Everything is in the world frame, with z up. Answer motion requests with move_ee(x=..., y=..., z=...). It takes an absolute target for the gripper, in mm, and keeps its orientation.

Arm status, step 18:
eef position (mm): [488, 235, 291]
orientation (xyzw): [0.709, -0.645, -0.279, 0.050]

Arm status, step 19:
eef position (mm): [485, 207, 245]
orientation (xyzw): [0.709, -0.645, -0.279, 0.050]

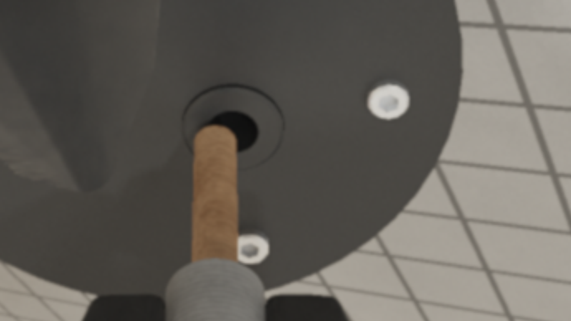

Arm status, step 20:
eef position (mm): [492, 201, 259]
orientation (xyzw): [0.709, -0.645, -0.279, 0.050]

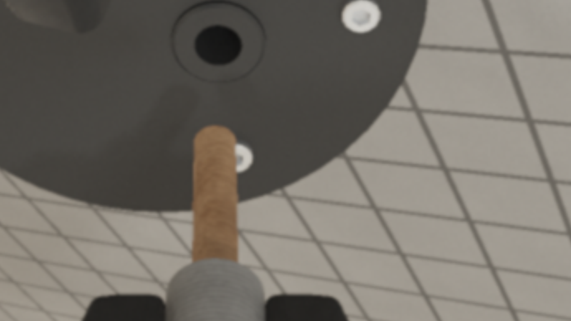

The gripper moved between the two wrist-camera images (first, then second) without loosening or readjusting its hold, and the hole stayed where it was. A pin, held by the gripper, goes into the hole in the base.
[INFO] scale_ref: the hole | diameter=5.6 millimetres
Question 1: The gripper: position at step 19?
[485, 207, 245]
